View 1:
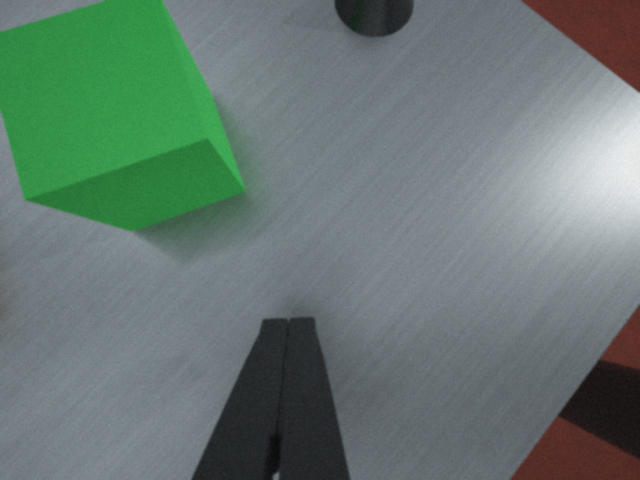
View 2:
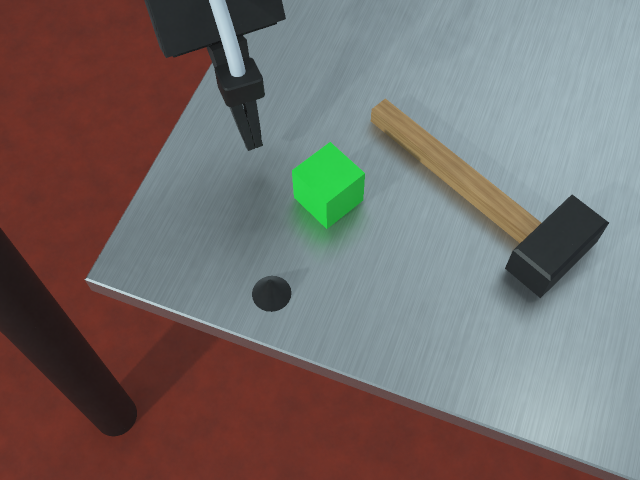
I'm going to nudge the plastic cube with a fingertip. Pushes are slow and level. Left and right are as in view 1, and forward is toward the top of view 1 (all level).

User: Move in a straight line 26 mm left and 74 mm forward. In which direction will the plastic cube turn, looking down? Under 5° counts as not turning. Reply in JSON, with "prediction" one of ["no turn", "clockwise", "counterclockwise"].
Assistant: {"prediction": "counterclockwise"}

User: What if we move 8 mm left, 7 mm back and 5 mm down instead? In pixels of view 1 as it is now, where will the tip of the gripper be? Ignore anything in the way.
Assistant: (265, 351)

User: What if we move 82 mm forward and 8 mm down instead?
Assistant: (293, 113)

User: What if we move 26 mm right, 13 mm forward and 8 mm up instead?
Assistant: (371, 292)

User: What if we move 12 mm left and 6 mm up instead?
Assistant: (249, 335)

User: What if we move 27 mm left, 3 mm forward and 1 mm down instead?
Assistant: (210, 322)

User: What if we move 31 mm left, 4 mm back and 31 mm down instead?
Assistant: (220, 332)
